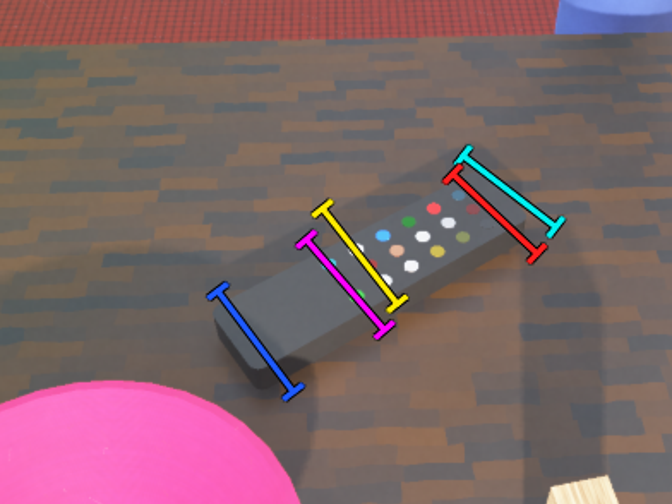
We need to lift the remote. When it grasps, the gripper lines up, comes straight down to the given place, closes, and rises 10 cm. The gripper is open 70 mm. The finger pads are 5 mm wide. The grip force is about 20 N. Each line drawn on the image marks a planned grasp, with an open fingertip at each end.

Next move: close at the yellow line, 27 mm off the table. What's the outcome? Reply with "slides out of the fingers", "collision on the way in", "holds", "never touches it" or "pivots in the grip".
never touches it
